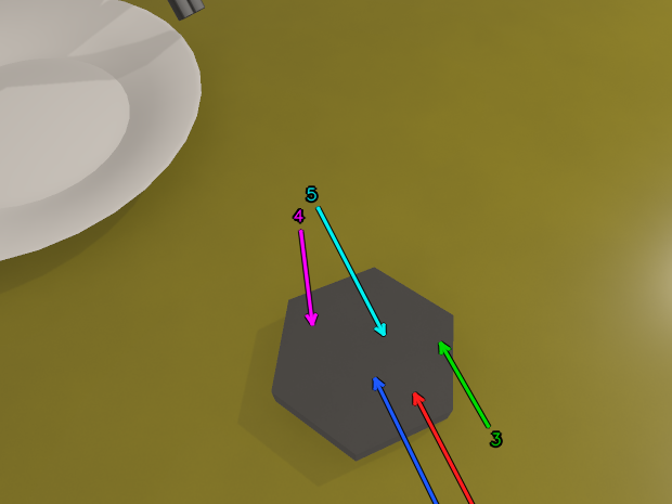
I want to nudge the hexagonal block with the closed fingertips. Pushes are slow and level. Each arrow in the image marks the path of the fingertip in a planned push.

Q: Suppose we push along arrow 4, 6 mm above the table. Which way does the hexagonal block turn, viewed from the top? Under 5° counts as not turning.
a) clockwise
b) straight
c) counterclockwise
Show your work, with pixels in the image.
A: The push goes from (300, 231) to (312, 323).
In the image, it goes mostly down.
The center of mass is at (365, 357).
The push's line passes left of the center of mass.
Pushing down, left of the center of mass, turns it counterclockwise.
Answer: c
